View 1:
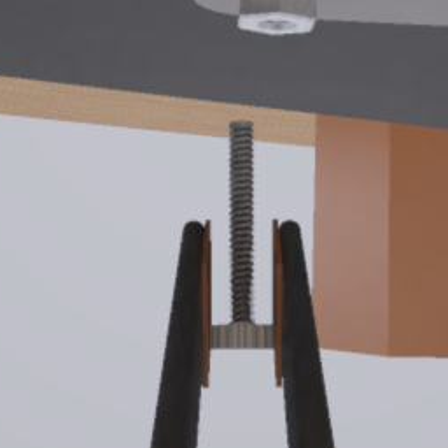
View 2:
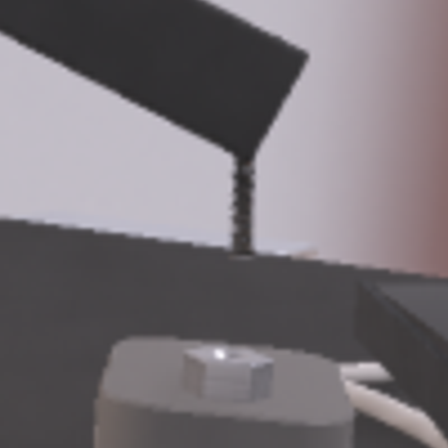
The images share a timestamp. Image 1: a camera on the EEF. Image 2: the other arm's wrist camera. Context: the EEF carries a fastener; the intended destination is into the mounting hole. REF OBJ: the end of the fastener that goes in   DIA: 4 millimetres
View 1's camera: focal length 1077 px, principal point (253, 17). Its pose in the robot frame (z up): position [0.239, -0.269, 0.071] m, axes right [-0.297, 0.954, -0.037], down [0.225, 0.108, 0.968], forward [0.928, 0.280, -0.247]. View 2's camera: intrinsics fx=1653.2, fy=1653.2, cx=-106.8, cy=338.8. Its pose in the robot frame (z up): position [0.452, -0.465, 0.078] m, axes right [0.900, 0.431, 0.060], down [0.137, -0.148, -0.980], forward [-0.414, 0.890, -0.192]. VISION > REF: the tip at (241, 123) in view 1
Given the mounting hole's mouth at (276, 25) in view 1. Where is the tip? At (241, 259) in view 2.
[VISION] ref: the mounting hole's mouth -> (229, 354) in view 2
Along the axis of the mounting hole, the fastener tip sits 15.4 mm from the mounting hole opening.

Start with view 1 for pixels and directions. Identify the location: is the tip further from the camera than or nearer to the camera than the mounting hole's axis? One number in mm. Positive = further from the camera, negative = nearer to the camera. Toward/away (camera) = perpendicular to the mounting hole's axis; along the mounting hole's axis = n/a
0.1
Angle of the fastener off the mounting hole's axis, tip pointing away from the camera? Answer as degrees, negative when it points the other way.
4
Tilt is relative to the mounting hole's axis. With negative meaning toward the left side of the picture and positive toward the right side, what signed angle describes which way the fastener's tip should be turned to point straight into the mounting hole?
+3°
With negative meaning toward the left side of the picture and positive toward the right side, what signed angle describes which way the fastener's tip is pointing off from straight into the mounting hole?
-3°
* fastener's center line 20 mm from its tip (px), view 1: (241, 258)
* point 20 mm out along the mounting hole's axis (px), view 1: (272, 154)
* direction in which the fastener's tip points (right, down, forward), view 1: [-0.01, -0.95, 0.31]
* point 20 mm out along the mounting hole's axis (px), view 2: (242, 225)
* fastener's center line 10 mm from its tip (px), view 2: (243, 191)
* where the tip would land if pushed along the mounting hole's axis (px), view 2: (231, 361)
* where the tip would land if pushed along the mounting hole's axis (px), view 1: (245, 24)
